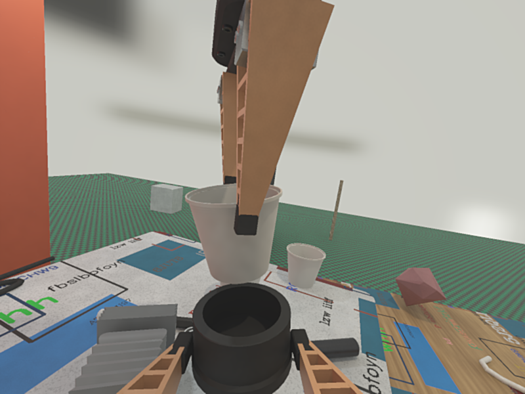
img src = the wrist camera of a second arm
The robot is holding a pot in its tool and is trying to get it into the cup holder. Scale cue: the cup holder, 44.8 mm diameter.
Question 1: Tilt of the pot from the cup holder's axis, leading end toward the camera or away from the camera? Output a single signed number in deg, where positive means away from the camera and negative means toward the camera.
3
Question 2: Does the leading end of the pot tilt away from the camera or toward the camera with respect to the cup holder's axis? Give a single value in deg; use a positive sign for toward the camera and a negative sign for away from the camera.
-3
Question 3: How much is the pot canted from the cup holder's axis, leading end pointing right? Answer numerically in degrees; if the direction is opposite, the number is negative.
3
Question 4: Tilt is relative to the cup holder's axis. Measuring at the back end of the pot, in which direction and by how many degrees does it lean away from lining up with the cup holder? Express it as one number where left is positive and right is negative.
+3°
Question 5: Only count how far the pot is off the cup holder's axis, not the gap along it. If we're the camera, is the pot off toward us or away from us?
away from us
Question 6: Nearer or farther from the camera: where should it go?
nearer
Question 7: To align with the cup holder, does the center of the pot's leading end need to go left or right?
right
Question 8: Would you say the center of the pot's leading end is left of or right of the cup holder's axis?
left
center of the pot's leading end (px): (239, 266)
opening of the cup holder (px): (242, 307)
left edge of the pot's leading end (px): (210, 269)
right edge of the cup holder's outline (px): (280, 305)
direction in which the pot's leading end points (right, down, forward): [0.04, 0.97, 0.23]
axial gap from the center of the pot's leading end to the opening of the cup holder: 12 mm
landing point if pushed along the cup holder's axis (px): (239, 283)
